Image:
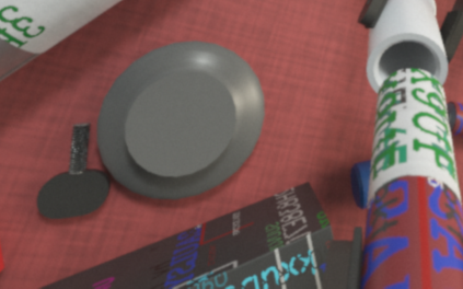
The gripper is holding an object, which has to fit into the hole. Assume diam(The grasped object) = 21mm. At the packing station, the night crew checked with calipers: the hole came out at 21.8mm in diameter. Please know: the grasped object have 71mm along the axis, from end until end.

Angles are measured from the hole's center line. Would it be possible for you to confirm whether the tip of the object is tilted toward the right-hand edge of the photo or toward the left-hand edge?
It is tilted toward the right-hand edge.
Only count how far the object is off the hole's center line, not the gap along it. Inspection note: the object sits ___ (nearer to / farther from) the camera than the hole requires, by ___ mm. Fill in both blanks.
Nearer to, 5 mm
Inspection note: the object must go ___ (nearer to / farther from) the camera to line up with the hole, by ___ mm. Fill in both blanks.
Farther from, 5 mm
